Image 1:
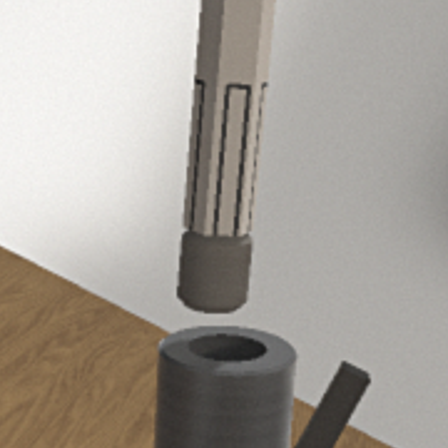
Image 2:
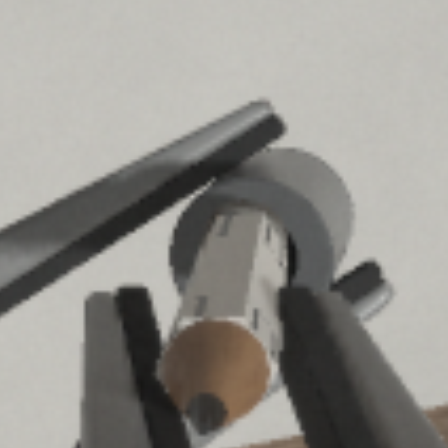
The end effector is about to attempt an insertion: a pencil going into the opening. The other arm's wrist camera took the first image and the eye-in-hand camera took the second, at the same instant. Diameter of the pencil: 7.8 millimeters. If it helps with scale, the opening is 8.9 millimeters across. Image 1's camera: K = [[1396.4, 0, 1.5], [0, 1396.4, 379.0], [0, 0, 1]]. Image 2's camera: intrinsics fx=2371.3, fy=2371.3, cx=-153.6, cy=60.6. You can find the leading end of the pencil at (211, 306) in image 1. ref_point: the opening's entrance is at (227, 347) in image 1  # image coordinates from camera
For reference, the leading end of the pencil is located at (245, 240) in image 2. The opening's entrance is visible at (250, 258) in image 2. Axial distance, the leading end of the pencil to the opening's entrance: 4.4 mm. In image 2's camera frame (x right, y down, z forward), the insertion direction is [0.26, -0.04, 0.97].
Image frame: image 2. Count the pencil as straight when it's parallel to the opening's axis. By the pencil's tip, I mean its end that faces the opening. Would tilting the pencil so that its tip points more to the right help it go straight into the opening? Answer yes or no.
yes
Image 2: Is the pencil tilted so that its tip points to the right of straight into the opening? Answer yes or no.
no
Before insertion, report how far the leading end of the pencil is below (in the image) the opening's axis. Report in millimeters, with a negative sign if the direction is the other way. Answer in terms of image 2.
-2.2
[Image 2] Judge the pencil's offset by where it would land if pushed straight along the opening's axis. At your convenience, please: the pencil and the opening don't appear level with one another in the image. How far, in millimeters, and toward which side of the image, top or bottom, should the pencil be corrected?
Toward the bottom, 2.2 mm
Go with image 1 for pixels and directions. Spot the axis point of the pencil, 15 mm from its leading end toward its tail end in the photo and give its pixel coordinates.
(222, 173)
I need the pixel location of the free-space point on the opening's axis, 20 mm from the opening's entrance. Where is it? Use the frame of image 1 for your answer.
(238, 172)
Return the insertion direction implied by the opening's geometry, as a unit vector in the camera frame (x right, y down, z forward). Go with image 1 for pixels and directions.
[0.00, 0.93, 0.37]
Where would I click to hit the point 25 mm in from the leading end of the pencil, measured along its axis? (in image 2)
(237, 276)
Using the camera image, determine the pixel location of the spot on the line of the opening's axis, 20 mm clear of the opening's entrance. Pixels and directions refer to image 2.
(228, 287)
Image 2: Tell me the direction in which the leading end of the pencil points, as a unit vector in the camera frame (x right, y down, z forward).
[0.19, -0.04, 0.98]
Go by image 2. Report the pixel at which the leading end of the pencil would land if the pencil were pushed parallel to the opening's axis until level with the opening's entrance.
(249, 235)
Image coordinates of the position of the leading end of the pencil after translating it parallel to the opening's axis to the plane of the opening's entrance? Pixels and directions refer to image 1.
(208, 343)
